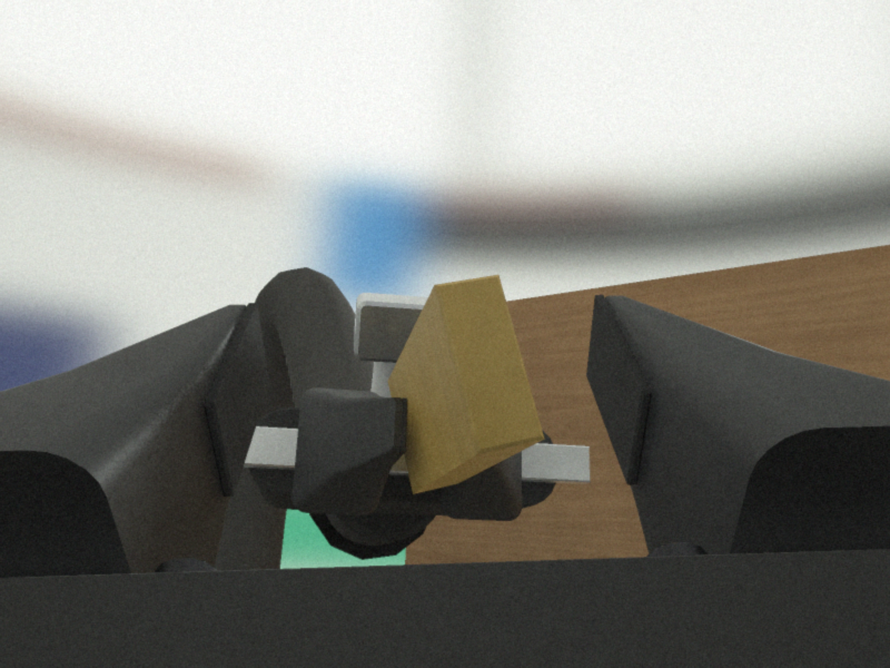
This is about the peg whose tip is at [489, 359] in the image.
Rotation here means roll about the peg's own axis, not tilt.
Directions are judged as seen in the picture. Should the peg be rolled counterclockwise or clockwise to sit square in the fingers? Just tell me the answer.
clockwise
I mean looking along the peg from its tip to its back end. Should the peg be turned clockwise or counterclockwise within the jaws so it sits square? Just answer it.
clockwise
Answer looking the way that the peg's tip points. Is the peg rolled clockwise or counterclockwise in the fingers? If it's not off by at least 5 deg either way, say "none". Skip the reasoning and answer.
clockwise
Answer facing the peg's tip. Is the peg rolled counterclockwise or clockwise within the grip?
counterclockwise
